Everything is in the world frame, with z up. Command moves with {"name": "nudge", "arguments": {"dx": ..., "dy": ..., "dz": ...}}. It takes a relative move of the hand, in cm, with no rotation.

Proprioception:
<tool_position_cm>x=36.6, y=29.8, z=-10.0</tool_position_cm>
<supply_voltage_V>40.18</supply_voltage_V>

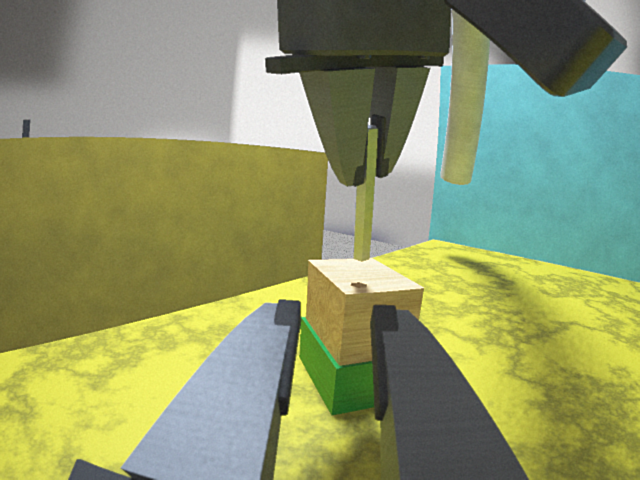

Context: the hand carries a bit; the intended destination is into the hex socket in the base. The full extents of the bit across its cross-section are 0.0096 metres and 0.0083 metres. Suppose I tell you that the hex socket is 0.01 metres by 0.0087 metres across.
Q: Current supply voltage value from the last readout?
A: 40.18 V
